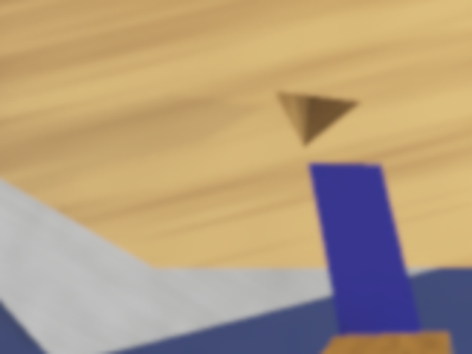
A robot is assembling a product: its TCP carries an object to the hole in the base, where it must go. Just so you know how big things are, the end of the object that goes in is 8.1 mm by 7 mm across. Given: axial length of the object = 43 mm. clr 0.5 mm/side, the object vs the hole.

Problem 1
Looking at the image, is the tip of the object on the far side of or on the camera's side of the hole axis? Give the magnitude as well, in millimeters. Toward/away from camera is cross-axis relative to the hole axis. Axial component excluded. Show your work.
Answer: Tip at (337, 173), hole at (313, 113)
Gap along the axis ≈ 11.8 mm
Pushed straight in, it lands at (341, 95)
Its miss has a component of 18.8 px towards the camera
Scale that way ≈ 6.21 px/mm
Offset = 18.8 / 6.21 = 3.0 mm
=> Camera's side, 3.0 mm

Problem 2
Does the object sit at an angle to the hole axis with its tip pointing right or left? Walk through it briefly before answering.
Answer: Tip at (337, 173)
10 mm back along its center line: (353, 252)
If it were straight, that would be at (333, 249)
The difference has a component of 20.9 px right
At about 10.24 px/mm, that's 20.9 / 10.24 = 2.0 mm
Its tail end leans asin(2.0 / 10) = 12° that way, so its tip points left
=> Left

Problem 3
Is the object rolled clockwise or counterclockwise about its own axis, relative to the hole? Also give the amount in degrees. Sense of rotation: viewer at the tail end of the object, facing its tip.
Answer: Clockwise, 6°

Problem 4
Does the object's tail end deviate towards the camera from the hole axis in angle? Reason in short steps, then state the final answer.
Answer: If it were straight, the object would be seen about 48° from end-on
It's seen about 53° from end-on
Its tail end leans 53 - 48 = 5° away from the camera, so its tip points towards the camera
=> No

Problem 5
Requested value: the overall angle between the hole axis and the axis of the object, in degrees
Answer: 12°
